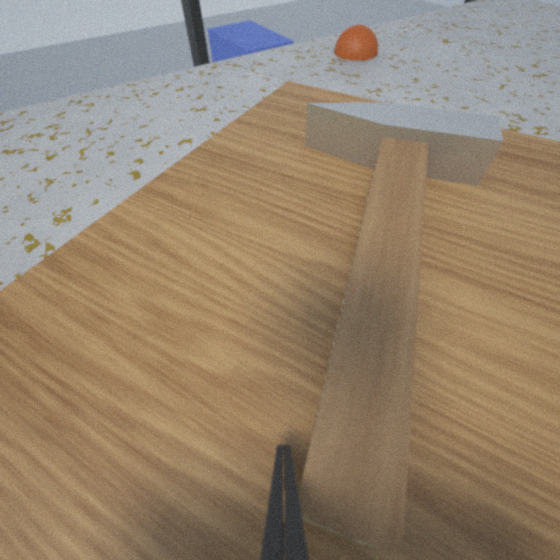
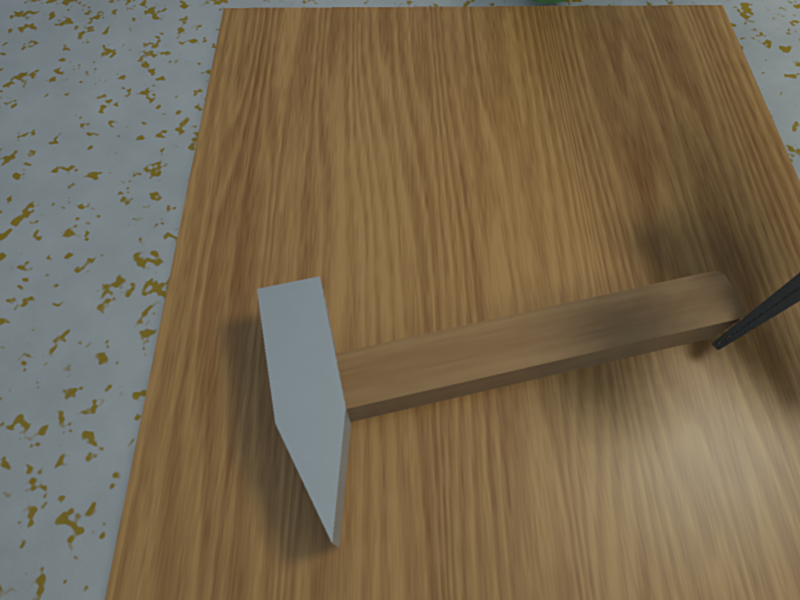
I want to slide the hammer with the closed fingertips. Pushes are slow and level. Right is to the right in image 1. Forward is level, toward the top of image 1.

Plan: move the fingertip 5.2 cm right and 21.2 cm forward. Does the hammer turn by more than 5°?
Yes.

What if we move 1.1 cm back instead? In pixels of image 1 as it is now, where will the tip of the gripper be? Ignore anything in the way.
(283, 489)
